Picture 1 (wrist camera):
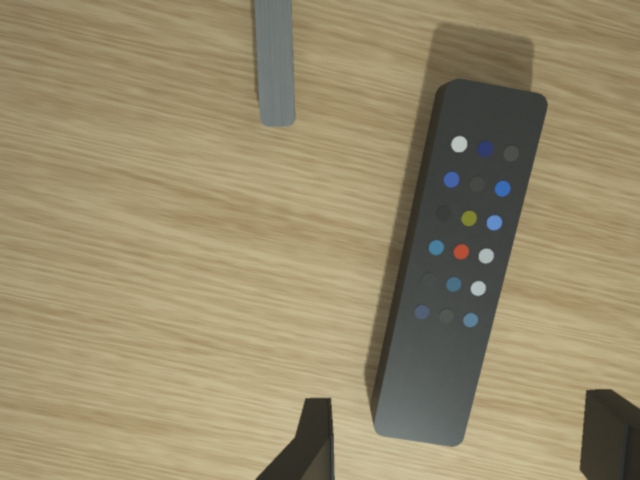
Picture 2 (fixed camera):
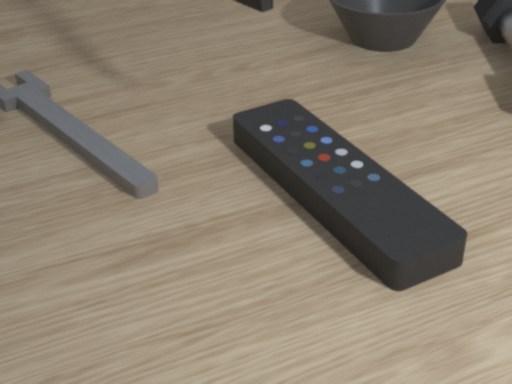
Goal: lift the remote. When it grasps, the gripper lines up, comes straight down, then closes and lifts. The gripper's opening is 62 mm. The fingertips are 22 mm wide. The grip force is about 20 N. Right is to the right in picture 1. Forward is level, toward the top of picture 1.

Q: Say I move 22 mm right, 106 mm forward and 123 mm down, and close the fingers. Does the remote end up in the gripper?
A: No.

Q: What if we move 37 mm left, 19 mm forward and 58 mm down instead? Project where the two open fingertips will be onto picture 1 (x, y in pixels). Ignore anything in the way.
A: (221, 293) and (396, 288)

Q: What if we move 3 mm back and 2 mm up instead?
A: (332, 452) and (585, 444)

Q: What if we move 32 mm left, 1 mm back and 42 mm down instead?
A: (231, 367) and (418, 361)

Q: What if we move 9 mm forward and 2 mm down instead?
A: (332, 399) and (581, 392)

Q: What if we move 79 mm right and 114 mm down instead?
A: (490, 296) and (621, 293)
